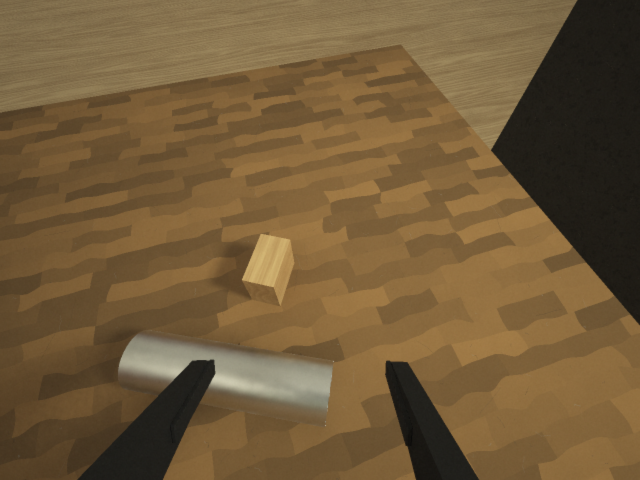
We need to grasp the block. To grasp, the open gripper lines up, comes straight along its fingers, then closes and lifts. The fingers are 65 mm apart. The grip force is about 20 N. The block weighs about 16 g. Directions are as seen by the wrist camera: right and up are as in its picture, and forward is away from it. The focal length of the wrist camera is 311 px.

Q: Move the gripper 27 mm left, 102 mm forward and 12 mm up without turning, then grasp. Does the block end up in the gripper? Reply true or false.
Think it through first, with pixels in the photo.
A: Open fingertips: (225, 290) and (316, 290)
Their height above the table: 8 mm
Way in: clear.
The fingers overlap it by 14 mm from their tips.
Width at the pads: 22 mm
Once gripped, the pads press on it about 5° from head-on.
Weight: about 16 g
Center of mass: (270, 270)
The pads can hold that.
Answer: true

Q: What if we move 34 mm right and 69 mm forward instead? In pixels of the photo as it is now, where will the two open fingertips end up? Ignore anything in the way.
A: (309, 320) and (417, 320)

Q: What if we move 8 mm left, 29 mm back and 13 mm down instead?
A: (153, 449) and (376, 452)

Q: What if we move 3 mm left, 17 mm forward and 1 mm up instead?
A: (221, 346) and (370, 347)

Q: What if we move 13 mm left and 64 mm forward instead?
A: (229, 322) and (340, 322)
